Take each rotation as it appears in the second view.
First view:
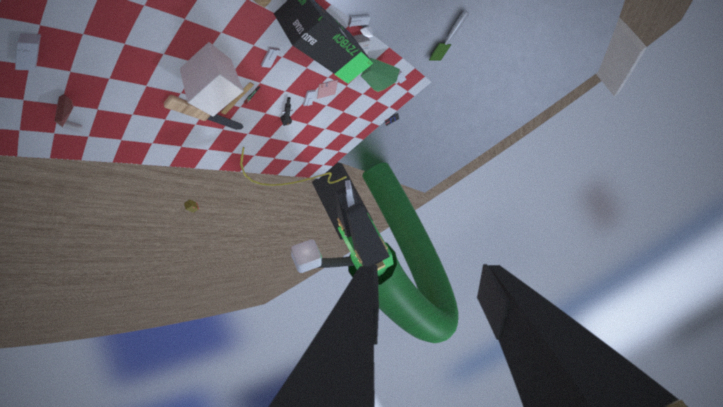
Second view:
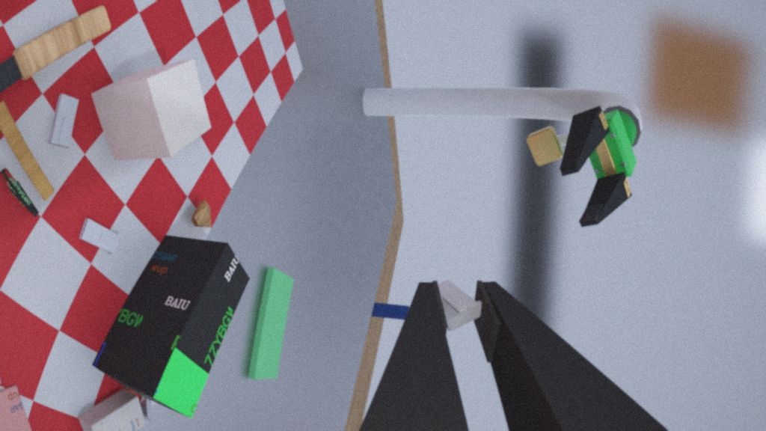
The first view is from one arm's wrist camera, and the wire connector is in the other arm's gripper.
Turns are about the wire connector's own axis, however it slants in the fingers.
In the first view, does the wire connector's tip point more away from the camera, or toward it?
toward
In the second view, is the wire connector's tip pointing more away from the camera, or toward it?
away
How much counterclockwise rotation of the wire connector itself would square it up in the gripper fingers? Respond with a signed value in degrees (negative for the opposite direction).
-21
